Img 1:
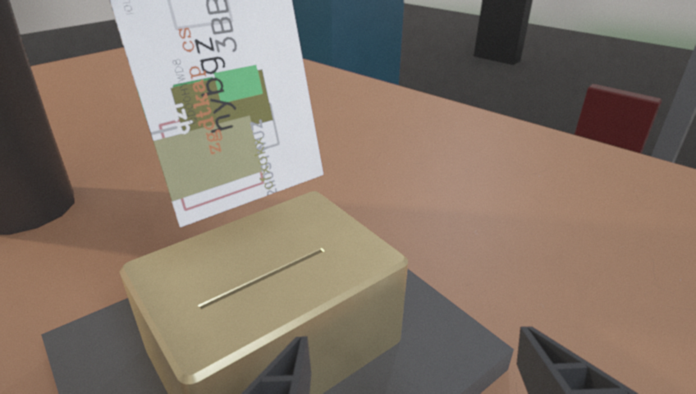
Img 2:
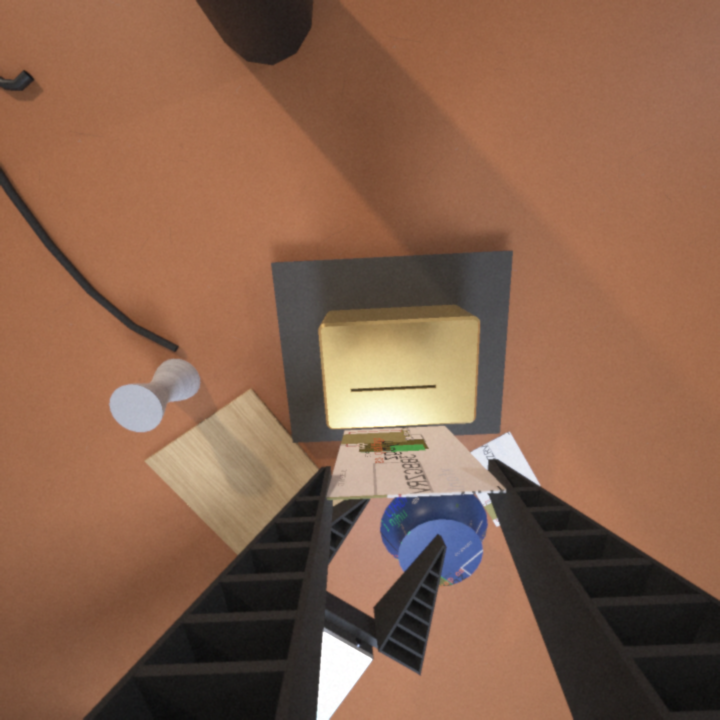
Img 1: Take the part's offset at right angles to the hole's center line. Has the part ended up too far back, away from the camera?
No

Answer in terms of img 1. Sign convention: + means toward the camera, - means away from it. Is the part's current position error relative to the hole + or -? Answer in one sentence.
The error is +.

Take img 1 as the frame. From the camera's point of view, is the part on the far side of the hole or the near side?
The near side

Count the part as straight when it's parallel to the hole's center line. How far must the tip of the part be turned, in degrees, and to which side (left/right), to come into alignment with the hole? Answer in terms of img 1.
6 degrees, left

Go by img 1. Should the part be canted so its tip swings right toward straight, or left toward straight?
Left

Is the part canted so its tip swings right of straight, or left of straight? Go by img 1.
Right

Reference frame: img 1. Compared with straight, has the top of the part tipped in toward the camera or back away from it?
It has tipped 14 degrees back away from the camera.

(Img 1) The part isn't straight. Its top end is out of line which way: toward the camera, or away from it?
away
